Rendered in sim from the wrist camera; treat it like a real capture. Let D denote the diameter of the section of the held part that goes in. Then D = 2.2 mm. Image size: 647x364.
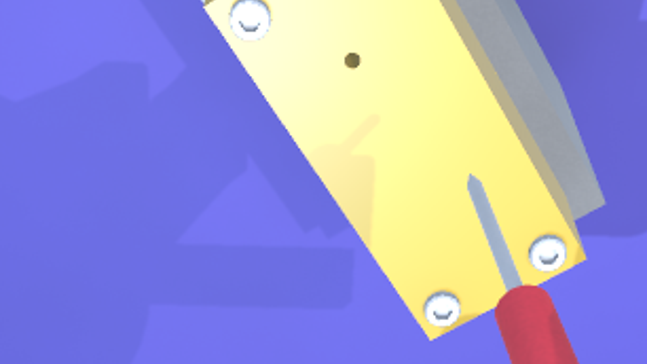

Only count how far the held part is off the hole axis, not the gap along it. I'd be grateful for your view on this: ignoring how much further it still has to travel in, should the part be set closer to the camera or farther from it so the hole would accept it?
closer

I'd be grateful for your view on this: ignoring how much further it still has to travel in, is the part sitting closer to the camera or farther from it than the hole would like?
farther

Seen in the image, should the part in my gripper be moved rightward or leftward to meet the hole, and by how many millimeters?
Leftward, 15.6 mm

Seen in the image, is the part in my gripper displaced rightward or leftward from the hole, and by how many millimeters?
Rightward, 15.6 mm

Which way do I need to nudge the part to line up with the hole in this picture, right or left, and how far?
Left, 15.6 mm

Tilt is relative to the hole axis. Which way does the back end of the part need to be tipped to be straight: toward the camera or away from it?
The back end needs to be tipped toward the camera.

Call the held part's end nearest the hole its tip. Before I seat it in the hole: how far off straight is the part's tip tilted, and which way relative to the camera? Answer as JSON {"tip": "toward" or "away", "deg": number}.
{"tip": "toward", "deg": 2.9}

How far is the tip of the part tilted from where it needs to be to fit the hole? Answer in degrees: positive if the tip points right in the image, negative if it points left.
-4.9°
